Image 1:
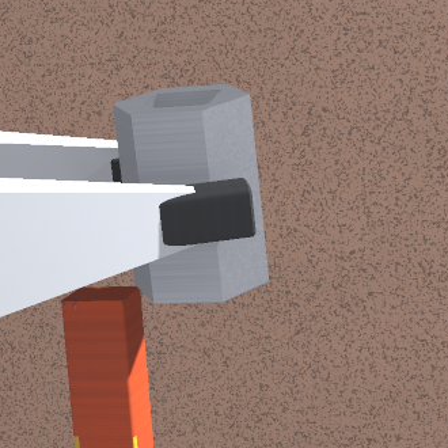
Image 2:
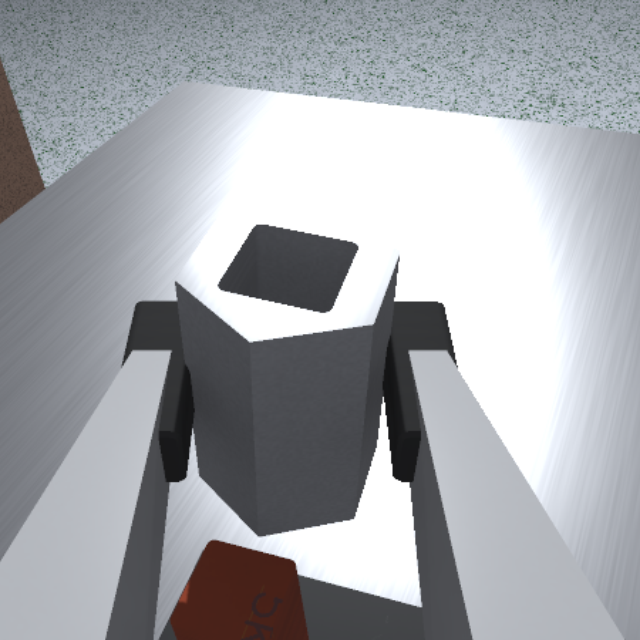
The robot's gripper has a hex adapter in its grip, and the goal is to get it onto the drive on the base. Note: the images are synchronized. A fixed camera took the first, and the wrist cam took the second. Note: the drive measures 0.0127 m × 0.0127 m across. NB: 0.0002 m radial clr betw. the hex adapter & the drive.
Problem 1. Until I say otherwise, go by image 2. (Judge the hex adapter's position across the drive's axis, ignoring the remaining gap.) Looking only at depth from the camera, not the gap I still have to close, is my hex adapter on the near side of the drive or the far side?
It's on the far side.
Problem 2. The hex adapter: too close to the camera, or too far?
Too far
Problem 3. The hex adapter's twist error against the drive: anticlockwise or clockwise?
The twist error is anticlockwise.
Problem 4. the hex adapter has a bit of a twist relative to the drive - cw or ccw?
ccw
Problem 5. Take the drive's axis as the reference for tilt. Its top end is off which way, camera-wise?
Toward the camera.
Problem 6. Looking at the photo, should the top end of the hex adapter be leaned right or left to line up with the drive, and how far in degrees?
Left, 5.4°
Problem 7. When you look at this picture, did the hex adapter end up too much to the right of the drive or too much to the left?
right
